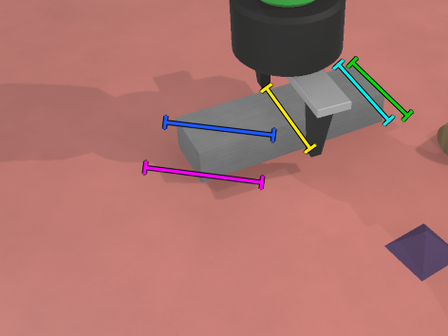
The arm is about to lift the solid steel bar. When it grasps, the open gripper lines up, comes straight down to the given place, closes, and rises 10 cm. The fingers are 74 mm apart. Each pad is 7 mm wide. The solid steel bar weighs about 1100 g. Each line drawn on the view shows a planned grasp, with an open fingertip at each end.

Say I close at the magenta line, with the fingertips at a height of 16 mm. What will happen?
The fingers miss it, and close on air.
